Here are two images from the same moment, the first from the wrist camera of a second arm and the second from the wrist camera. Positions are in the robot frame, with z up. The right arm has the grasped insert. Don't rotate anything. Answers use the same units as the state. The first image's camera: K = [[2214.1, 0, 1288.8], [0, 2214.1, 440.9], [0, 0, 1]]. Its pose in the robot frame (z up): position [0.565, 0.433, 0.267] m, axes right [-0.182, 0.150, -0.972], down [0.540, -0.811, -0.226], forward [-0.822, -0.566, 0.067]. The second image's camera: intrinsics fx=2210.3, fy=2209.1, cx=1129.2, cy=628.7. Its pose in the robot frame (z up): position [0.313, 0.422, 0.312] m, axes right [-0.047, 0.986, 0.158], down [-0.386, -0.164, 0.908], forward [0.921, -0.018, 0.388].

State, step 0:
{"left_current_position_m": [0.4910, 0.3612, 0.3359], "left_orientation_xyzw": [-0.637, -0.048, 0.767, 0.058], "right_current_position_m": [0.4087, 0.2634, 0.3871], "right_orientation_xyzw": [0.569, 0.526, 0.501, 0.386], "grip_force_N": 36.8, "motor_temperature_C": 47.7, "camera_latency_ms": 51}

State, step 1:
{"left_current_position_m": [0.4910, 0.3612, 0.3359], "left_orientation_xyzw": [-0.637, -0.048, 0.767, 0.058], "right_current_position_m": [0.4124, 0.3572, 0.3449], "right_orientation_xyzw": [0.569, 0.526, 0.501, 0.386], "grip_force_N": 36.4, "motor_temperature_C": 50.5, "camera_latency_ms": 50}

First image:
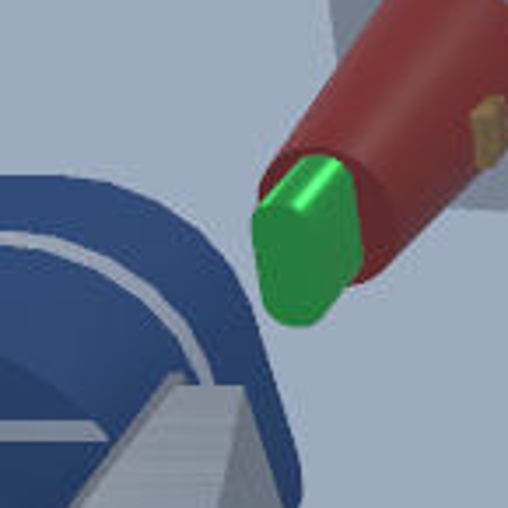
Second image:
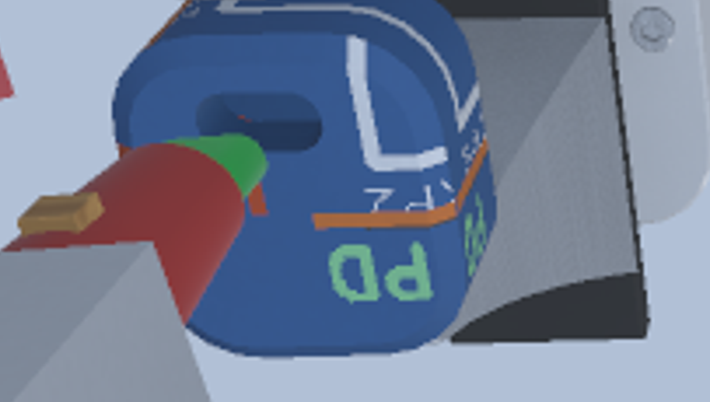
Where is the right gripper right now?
[0.4124, 0.3572, 0.3449]

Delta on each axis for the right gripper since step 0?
[0.0037, 0.0938, -0.0422]

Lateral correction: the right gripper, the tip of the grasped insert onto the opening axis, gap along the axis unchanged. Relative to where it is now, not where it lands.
[0.0003, -0.0001, 0.0015]
